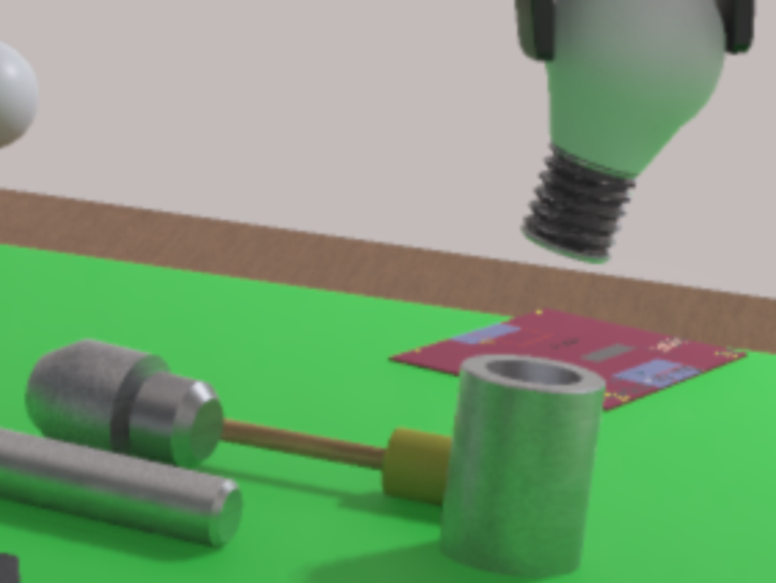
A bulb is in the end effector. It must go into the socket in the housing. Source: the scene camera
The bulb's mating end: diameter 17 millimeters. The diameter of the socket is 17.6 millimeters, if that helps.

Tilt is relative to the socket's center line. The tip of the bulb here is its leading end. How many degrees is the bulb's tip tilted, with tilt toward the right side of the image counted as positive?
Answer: -12°
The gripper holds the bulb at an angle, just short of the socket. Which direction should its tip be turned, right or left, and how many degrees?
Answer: Right, 12 degrees
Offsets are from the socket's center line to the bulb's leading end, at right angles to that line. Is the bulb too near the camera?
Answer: Yes
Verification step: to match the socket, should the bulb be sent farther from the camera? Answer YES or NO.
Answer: YES
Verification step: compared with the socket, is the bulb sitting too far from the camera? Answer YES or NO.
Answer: NO
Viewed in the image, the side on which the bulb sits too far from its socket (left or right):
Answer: Right
